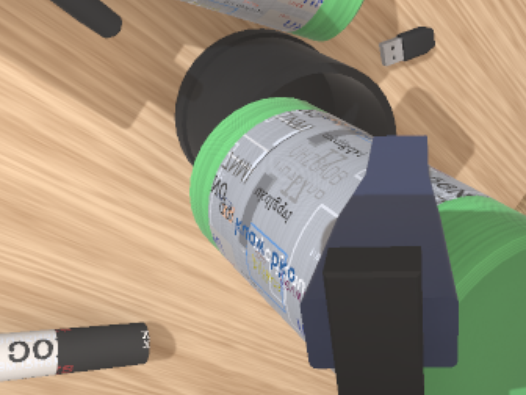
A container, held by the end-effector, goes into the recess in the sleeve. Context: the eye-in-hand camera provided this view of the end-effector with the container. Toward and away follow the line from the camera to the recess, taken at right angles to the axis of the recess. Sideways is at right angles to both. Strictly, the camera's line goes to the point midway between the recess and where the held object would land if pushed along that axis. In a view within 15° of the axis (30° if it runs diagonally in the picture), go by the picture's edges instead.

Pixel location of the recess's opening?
[319, 157]
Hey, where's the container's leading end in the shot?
[271, 179]
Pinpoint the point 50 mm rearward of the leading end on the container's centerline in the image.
[348, 236]
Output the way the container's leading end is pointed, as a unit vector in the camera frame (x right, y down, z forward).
[-0.62, -0.41, 0.67]
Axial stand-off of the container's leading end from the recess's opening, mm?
23.9 mm
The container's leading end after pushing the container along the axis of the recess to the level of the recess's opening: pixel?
[246, 158]
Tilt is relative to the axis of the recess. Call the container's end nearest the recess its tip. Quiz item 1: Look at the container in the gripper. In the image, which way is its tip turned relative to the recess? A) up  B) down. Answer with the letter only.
B
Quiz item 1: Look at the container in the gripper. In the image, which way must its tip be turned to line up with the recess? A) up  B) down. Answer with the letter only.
A
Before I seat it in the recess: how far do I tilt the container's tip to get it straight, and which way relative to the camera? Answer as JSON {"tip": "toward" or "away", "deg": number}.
{"tip": "away", "deg": 2.6}
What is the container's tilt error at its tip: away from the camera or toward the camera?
The tip is off by 2.6° toward the camera.
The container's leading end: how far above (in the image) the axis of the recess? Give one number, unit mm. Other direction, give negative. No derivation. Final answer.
-18.6
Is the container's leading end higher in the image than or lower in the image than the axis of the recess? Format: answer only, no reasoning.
Lower
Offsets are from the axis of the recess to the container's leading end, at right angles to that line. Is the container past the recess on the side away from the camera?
No
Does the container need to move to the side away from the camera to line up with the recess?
Yes
